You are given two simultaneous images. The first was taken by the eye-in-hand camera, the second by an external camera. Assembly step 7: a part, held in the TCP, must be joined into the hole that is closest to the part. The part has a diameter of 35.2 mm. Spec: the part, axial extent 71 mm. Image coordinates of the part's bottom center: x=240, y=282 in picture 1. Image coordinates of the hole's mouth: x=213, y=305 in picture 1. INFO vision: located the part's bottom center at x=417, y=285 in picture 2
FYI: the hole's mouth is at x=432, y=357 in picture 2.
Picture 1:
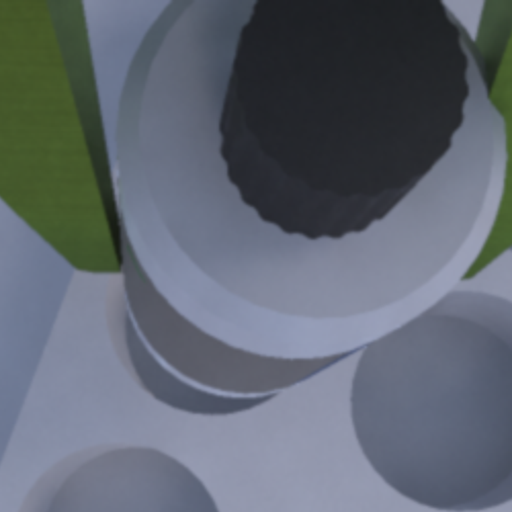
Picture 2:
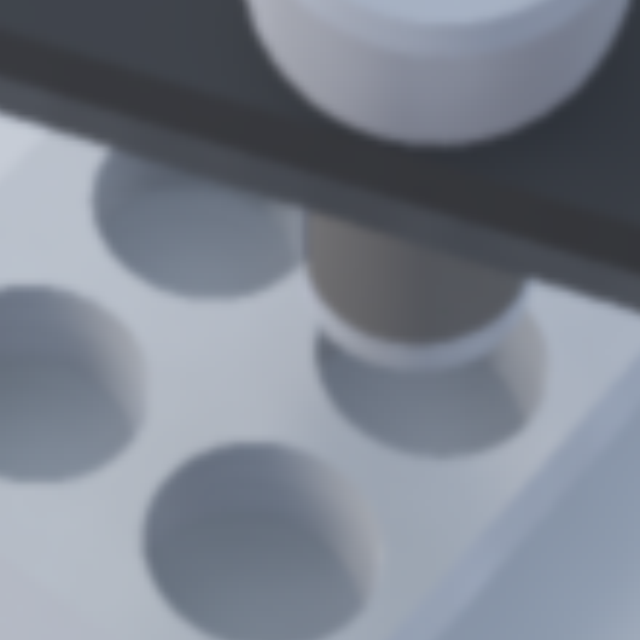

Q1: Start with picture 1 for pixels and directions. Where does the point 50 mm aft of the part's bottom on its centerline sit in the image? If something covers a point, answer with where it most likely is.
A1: x=300, y=173

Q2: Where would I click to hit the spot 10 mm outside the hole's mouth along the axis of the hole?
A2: x=210, y=293

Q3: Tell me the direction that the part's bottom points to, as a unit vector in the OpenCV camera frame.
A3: [-0.10, -0.02, 0.99]

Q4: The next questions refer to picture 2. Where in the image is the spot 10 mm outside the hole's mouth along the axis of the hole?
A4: x=441, y=324

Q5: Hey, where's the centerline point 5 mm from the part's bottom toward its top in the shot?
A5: x=417, y=267

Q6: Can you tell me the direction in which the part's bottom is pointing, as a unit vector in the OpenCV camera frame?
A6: [0.15, 0.58, 0.80]

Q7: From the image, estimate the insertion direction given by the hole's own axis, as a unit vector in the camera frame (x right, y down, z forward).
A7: [0.02, 0.54, 0.84]

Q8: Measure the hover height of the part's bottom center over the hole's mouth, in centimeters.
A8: 1.86 cm

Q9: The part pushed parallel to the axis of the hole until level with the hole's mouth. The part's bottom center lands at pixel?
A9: x=401, y=348

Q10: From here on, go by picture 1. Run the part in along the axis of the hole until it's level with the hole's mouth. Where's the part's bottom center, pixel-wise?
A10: x=243, y=306

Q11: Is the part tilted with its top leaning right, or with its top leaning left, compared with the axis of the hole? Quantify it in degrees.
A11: right, 8.3°

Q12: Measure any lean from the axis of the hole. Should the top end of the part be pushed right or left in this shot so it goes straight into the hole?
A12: Left.

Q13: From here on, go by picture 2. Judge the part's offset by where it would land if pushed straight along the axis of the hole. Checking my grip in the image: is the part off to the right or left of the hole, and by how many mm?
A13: Left, 5.1 mm
